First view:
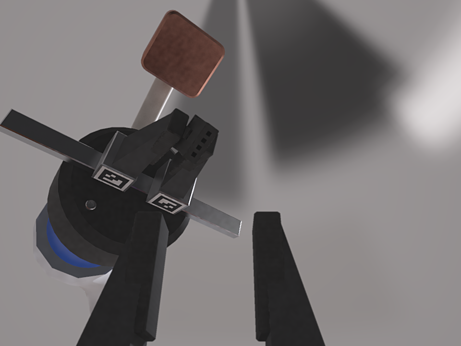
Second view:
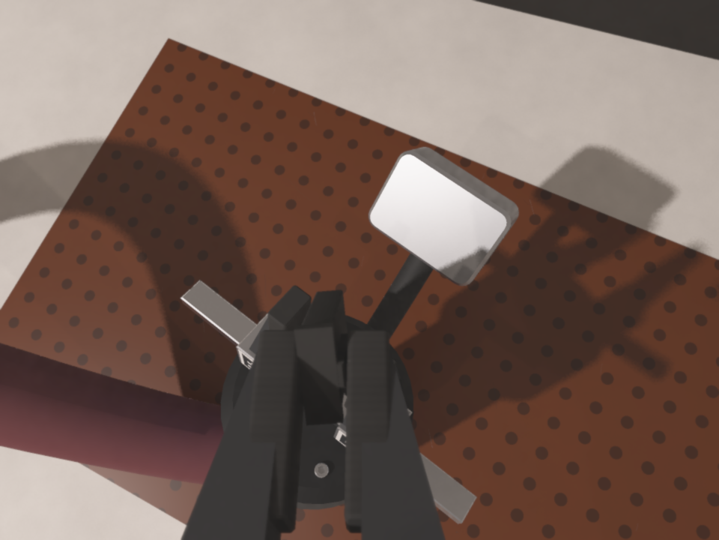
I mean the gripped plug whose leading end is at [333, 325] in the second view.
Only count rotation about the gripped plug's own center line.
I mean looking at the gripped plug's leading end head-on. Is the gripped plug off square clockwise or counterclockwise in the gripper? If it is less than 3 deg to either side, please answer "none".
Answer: Clockwise
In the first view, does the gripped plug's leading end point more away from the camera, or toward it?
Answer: Toward
